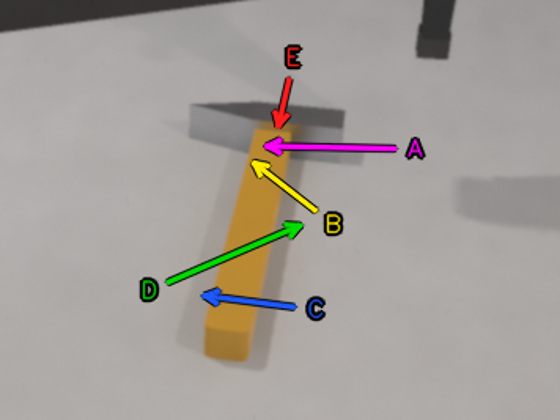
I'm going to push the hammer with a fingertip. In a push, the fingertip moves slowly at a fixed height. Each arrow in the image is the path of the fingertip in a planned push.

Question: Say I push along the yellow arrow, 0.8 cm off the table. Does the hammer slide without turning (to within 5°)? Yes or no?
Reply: No
